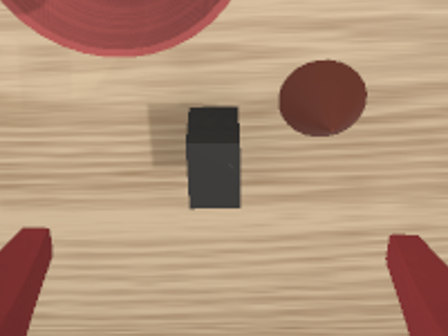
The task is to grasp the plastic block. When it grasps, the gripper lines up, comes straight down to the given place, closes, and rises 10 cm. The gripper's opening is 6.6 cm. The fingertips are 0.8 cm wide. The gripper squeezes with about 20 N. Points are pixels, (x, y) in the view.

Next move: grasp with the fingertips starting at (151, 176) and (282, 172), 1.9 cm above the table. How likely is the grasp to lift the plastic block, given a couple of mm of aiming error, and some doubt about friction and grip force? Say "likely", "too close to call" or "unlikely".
likely
